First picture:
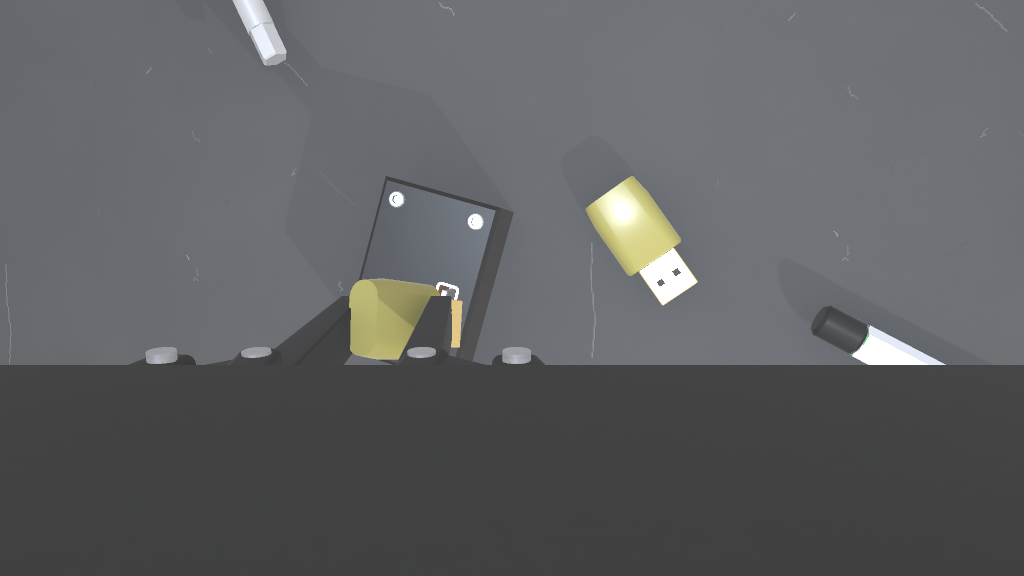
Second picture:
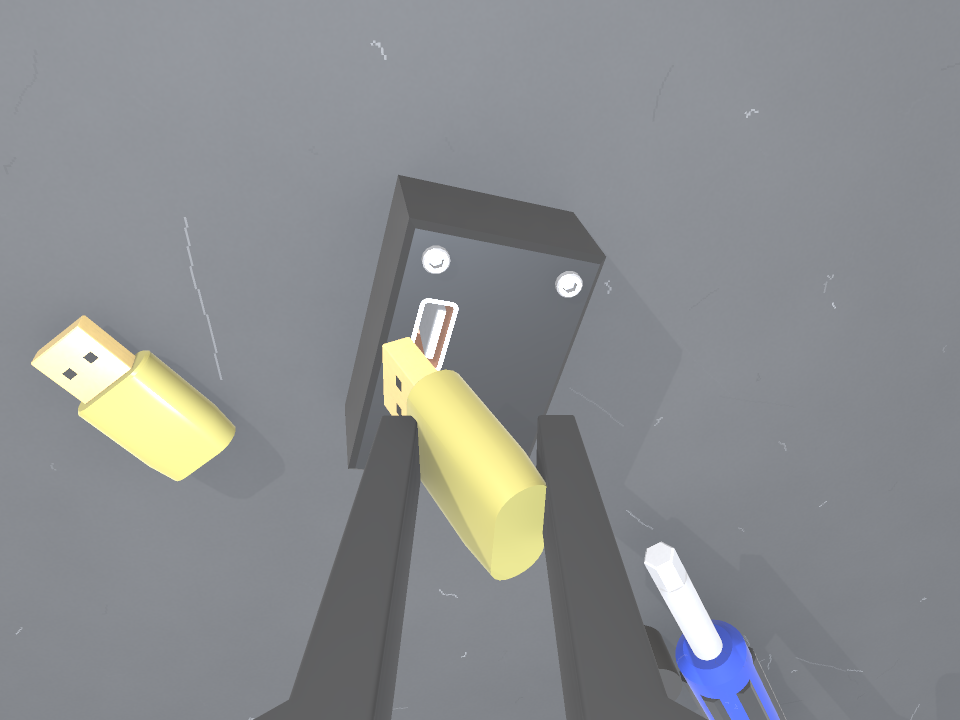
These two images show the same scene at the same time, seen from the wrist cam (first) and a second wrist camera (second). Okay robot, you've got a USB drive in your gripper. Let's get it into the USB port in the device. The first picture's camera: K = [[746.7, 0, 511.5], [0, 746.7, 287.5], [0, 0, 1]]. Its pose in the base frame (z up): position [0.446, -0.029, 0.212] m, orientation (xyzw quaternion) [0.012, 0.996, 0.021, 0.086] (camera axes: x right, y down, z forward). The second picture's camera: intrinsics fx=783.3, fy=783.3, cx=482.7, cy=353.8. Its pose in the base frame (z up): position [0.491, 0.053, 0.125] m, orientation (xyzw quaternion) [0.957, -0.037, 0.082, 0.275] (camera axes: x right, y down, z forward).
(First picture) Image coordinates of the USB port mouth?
(442, 308)
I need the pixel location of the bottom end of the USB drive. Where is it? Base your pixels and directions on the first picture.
(454, 323)
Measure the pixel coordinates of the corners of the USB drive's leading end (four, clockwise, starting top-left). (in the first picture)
(448, 300), (462, 300), (460, 347), (445, 346)
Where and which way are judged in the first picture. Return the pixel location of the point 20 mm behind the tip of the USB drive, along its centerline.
(406, 320)
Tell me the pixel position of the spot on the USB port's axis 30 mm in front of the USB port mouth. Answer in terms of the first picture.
(409, 317)
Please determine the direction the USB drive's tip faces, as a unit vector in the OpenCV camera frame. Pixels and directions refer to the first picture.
[0.50, 0.08, 0.86]
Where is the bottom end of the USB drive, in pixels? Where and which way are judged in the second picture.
(396, 370)
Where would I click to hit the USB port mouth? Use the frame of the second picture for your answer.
(431, 336)
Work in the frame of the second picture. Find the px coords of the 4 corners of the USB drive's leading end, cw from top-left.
(381, 343), (409, 335), (409, 396), (383, 404)
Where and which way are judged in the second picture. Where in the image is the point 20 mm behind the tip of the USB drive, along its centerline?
(459, 454)
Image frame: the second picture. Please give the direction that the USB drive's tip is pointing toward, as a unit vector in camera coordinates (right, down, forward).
[-0.51, -0.55, 0.66]
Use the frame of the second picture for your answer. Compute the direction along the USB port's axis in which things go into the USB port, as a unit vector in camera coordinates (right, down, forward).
[-0.18, -0.52, 0.84]
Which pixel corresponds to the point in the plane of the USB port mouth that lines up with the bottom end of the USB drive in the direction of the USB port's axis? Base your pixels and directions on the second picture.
(388, 325)
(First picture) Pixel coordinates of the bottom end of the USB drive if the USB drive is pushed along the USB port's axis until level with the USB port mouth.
(467, 319)
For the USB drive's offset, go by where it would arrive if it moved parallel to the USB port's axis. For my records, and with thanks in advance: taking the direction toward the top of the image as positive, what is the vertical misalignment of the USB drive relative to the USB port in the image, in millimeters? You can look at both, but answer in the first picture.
-2.9 mm
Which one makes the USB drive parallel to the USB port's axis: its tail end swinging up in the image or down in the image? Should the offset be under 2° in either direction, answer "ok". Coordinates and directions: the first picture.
Down
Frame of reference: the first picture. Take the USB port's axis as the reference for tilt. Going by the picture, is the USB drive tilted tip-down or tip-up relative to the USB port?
tip-down
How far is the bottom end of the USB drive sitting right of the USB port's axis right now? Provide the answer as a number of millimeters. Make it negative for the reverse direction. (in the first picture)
+7.0
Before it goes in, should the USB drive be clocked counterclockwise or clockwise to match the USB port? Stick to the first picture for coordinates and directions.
clockwise
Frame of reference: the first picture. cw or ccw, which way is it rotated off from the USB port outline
ccw
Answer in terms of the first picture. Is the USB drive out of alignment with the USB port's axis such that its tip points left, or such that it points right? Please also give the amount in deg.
20° right
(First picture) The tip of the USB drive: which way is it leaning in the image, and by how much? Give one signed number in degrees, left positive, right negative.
-20°
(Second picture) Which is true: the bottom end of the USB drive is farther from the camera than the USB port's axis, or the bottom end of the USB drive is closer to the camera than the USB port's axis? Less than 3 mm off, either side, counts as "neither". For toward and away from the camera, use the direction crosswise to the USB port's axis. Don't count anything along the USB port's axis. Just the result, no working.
Closer
